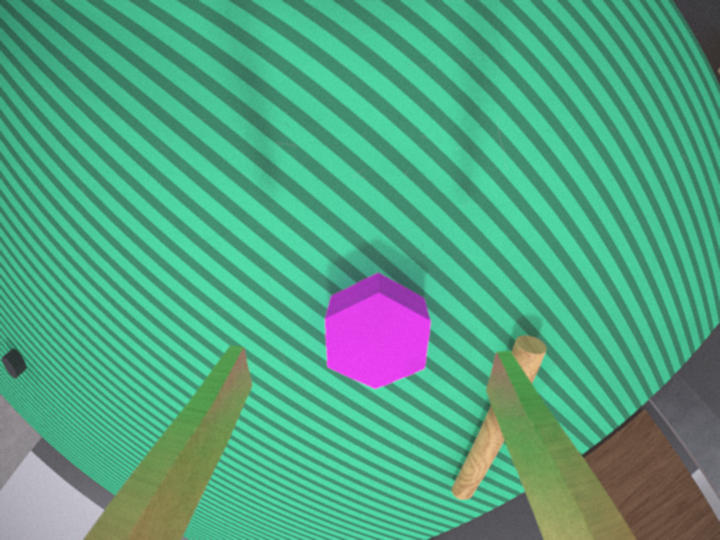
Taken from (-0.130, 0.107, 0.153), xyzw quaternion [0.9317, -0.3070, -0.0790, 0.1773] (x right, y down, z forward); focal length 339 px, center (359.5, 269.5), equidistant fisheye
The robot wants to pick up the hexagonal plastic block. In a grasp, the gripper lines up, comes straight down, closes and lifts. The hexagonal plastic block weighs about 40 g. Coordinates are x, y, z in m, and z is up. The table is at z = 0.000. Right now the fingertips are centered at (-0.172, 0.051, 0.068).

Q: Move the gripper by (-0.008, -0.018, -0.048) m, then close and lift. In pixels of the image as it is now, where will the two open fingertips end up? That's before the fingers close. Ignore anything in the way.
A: (294, 338) and (463, 340)

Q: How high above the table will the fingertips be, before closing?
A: 0.020 m

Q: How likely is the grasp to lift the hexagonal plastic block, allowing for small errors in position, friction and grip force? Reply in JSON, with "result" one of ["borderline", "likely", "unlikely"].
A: {"result": "borderline"}

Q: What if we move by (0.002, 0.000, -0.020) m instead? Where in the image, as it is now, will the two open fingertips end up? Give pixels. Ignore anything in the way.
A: (267, 333) and (481, 337)

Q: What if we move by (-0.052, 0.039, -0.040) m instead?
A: (155, 303) and (313, 311)

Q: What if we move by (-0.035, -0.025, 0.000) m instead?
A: (238, 440) and (436, 450)

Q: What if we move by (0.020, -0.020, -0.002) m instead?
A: (332, 379) and (555, 373)

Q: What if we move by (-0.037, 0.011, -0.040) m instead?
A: (210, 332) and (380, 340)

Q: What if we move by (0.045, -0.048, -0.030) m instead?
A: (428, 349) and (589, 341)
